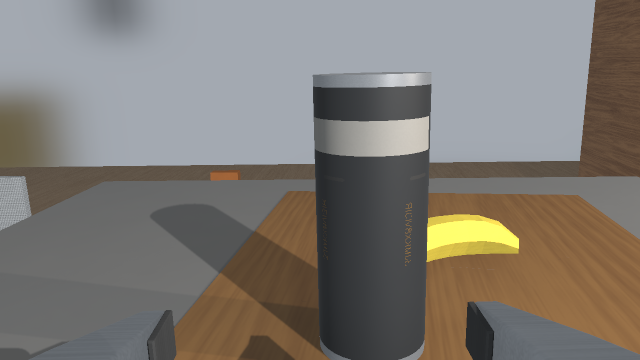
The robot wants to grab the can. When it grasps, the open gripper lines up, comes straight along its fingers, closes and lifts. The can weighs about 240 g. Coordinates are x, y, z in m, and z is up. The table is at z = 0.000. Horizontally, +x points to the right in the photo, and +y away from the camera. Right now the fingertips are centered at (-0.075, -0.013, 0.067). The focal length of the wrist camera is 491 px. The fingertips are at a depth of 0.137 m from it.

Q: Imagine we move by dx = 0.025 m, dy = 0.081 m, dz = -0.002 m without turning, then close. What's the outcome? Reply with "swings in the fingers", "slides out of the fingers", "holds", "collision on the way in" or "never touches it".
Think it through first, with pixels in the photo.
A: Open fingertips: (285, 236) and (468, 231)
Their height above the table: 0.065 m
Way in: clear.
The fingers overlap it by 0.005 m from their tips.
They meet a corner or a slope.
That's too steep for friction to hold.
Answer: slides out of the fingers

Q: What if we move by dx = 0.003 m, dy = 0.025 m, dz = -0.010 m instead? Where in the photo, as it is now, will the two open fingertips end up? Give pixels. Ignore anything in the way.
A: (208, 317) and (452, 310)

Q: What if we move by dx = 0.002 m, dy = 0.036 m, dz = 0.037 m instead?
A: (200, 173) and (444, 167)
